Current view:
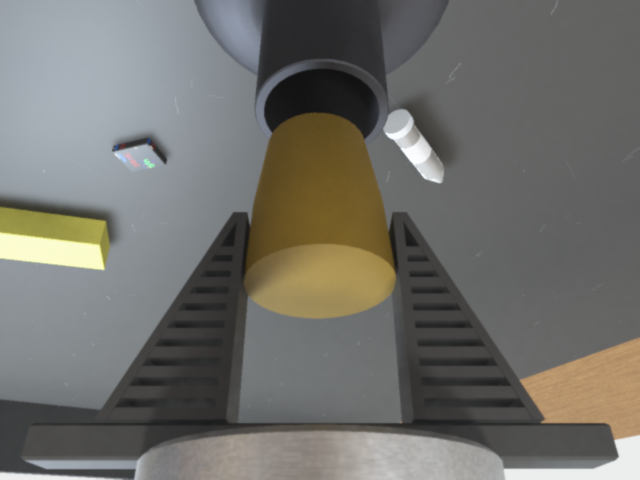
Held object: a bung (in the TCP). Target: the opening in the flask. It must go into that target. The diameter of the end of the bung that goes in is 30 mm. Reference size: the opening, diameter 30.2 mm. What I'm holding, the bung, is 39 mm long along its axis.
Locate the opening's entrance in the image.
(321, 115)
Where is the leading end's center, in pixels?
(316, 149)
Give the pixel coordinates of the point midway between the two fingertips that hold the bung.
(319, 225)
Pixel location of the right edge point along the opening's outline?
(379, 115)
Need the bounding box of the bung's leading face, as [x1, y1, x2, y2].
[268, 112, 365, 181]
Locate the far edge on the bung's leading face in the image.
(316, 181)
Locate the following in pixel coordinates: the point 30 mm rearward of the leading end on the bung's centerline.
(319, 250)
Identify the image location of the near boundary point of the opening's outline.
(321, 68)
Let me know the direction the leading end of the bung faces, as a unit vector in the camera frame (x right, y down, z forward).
[-0.02, -0.83, 0.56]
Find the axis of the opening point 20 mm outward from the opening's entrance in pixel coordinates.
(321, 174)
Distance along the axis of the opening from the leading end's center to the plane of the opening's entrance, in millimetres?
11.5 mm
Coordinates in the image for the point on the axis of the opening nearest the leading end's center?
(321, 148)
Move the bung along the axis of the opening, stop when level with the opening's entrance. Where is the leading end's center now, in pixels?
(316, 116)
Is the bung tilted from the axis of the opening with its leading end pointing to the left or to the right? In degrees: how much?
Left, 1.3 degrees
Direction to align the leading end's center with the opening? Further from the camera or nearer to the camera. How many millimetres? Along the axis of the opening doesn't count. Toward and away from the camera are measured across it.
Nearer, 0.5 mm
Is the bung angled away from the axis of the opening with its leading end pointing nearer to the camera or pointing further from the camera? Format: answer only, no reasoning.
Further
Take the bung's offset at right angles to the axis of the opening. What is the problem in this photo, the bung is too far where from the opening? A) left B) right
A
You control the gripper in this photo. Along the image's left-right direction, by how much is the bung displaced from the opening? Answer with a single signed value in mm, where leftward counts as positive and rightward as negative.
+1.3 mm
